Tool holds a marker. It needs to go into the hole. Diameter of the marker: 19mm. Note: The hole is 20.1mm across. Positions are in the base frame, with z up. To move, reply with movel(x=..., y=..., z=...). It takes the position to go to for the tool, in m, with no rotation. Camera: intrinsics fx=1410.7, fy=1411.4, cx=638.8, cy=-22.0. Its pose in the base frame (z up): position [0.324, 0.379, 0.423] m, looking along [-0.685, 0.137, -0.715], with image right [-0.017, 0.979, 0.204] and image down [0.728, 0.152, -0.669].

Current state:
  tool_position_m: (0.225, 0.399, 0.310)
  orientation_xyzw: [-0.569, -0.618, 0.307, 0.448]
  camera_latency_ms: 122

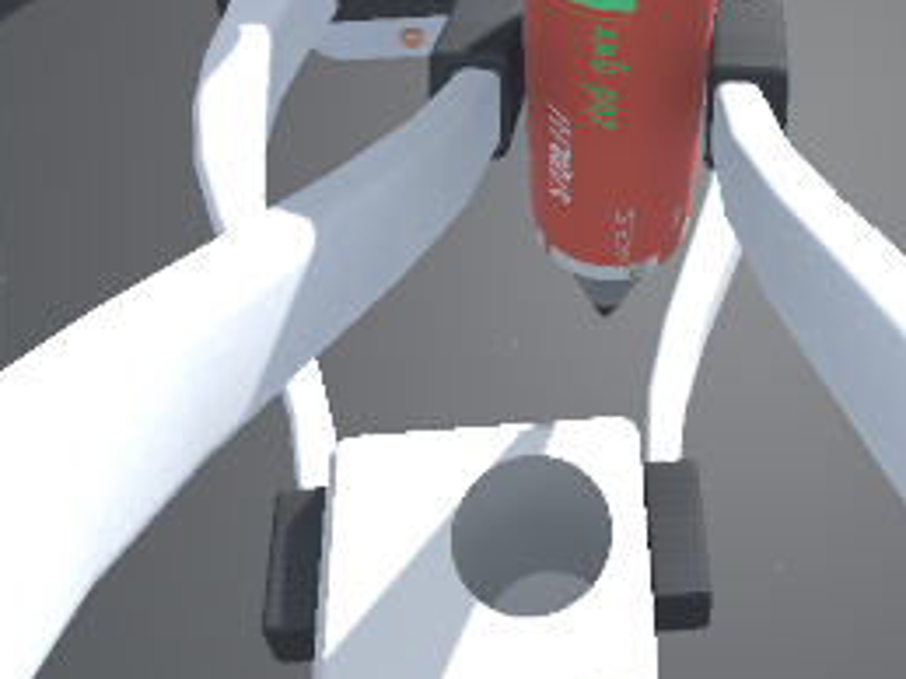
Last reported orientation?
[-0.569, -0.618, 0.307, 0.448]
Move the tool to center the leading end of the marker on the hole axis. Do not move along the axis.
movel(x=0.253, y=0.391, z=0.308)
